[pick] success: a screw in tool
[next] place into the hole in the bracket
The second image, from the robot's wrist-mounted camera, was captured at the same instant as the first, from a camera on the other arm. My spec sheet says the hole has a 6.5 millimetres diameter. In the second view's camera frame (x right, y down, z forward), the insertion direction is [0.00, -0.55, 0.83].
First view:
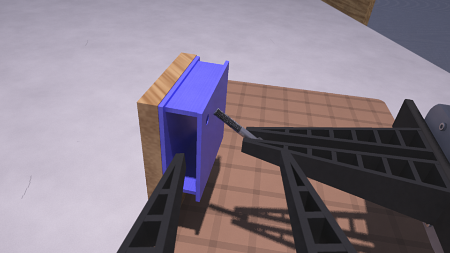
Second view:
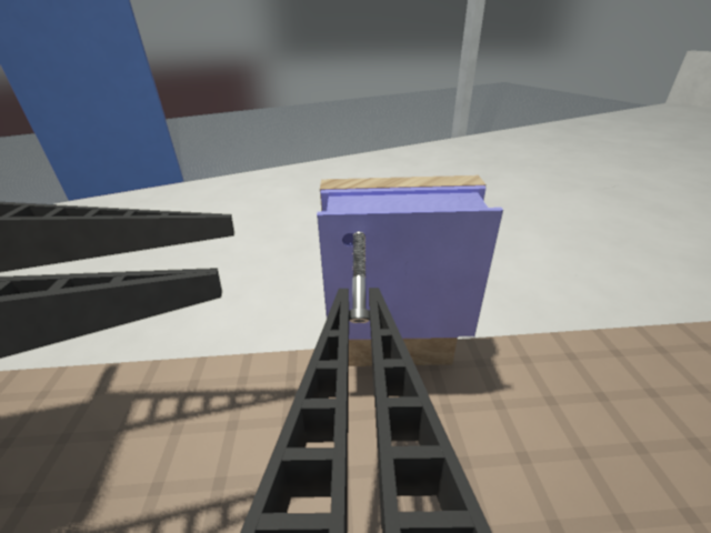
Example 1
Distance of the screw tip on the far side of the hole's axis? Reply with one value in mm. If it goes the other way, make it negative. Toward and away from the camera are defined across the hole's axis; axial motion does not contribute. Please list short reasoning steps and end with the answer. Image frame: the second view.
The second view: leading end at (359, 234), hole at (350, 239)
The first view: leading end at (215, 110), hole at (207, 119)
Let g be the gap along the axis, d the offset away from the second view's camera, and s the offset to the right in the second view
s ≈ 3.7 mm
In the second view it looks -2.1 mm out along the axis: 0.51 g + 0.86 d - 0.02 s = -2.1
In the first view it looks 3.6 mm out along the axis: 0.98 g + 0.11 d + 0.16 s = 3.6
Solving: g = 3.6 mm, d = -4.5 mm
Answer: -4.5
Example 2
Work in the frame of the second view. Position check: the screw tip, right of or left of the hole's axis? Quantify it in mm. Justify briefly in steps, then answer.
Leading end at (359, 234), hole at (350, 239)
Gap along the axis ≈ 3.6 mm
Pushed straight in, it lands at (359, 230)
Its miss has a component of 9.1 px right
Scale that way ≈ 2.46 px/mm
Offset = 9.1 / 2.46 = 3.7 mm
Answer: Right, 3.7 mm
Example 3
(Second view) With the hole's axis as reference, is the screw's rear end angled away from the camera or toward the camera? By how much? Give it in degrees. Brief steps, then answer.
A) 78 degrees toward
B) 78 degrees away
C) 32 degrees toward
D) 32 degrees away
If it were straight, the screw would be seen about 30° from end-on
It's seen about 62° from end-on
Its rear end leans 62 - 30 = 32° away from the camera, so its leading end points toward the camera
Answer: D
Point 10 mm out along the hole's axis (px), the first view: (224, 122)
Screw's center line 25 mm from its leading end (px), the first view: (248, 136)
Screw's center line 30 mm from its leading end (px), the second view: (359, 308)
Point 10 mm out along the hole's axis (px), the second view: (350, 253)
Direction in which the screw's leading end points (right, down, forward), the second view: [0.01, -0.91, 0.40]
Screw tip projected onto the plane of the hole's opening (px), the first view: (209, 109)
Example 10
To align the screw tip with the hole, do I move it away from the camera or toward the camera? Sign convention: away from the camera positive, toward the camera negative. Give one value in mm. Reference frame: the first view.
-0.7
